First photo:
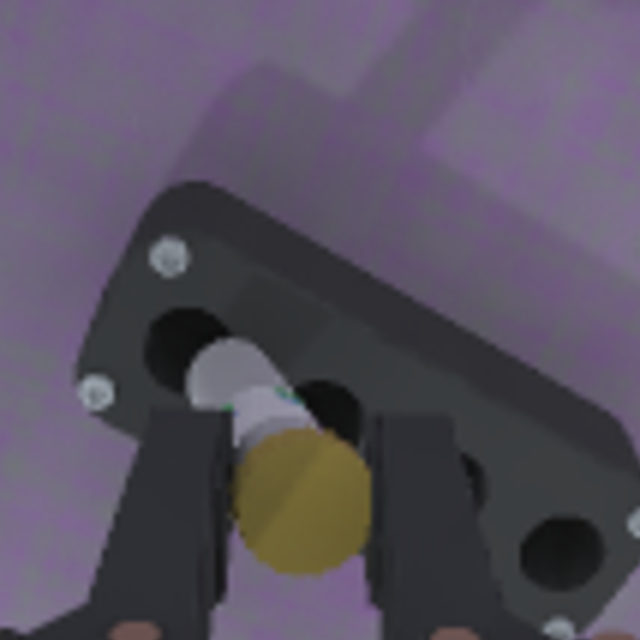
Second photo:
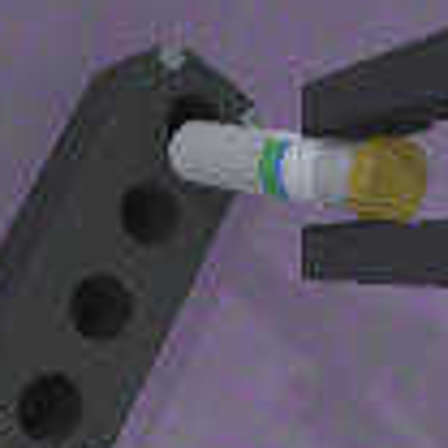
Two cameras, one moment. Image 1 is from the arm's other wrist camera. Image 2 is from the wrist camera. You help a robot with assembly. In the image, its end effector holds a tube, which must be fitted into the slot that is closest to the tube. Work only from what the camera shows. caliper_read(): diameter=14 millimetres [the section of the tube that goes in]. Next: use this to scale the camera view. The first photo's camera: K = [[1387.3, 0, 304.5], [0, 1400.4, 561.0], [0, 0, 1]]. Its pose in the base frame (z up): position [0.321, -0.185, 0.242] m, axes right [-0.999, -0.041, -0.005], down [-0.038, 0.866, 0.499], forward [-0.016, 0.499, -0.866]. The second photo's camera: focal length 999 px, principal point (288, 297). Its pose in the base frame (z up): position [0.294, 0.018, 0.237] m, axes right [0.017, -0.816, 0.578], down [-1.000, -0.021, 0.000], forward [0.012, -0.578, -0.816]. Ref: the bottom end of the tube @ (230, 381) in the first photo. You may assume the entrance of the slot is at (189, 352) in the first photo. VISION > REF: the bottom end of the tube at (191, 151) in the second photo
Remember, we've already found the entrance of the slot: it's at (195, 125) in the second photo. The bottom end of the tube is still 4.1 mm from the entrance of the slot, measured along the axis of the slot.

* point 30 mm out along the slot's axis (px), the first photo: (172, 429)
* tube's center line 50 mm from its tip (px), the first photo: (286, 474)
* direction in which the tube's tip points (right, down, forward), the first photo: [-0.20, -0.36, 0.91]
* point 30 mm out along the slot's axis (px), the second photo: (265, 105)
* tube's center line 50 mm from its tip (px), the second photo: (347, 175)
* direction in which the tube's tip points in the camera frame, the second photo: [-0.68, -0.20, 0.70]
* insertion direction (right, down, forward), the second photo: [-0.58, 0.00, 0.82]
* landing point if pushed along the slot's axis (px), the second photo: (183, 153)
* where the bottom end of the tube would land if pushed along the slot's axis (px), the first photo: (231, 371)
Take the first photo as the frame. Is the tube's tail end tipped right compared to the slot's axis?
yes
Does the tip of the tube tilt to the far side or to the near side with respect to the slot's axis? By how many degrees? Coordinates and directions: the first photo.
far side, 10.7°
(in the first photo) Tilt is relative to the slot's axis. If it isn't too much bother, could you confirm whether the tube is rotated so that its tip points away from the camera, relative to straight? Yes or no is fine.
Yes
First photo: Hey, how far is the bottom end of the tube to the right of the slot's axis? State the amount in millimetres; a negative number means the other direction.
7.3
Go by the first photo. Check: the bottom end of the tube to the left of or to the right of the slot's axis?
right
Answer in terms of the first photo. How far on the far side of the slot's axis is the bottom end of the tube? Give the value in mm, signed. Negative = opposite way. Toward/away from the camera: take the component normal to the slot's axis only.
2.0
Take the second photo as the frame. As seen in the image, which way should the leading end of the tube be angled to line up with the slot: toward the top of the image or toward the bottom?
bottom
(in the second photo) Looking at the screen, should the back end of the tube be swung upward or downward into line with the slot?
upward
